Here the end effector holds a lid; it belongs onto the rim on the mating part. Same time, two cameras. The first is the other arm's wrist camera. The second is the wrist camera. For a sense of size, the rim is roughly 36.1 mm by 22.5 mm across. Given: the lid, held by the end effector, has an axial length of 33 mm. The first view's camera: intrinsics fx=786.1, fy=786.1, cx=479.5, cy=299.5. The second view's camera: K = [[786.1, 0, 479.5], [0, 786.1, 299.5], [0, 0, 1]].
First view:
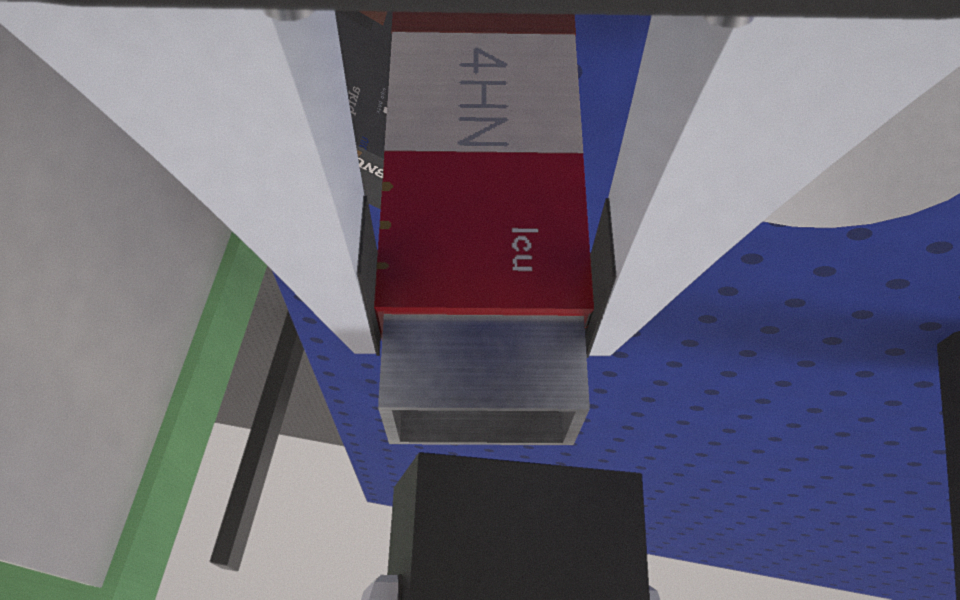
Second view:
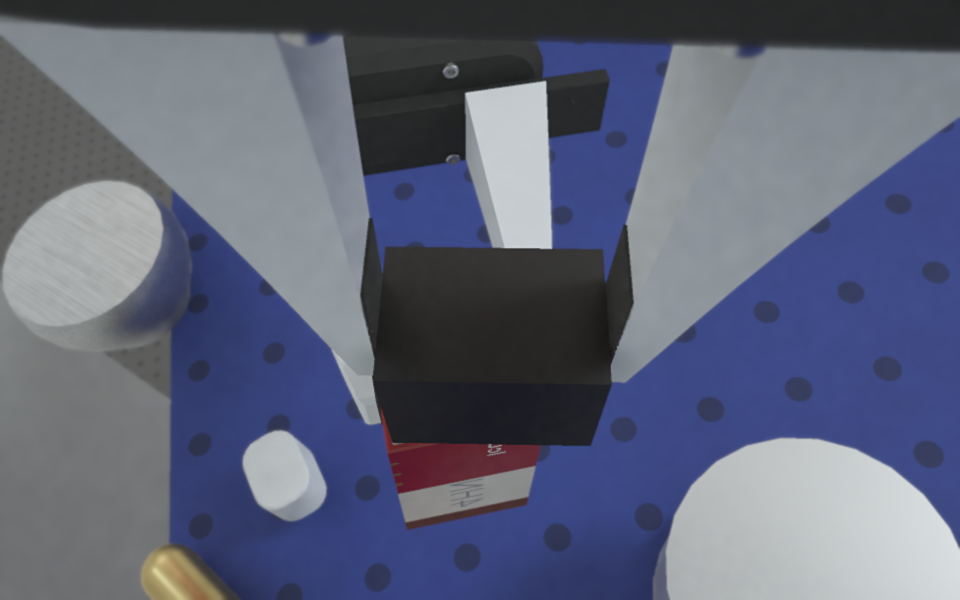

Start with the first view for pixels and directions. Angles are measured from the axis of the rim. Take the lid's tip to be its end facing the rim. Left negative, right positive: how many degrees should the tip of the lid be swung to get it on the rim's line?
-2°
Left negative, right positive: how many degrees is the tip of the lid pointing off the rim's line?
2°
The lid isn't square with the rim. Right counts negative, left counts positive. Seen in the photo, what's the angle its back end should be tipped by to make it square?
-2°
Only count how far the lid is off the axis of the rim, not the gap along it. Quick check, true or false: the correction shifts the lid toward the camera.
True
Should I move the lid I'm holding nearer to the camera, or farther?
I should move it nearer.
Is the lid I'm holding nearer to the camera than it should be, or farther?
It's farther than it should be.
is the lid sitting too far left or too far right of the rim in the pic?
too far right
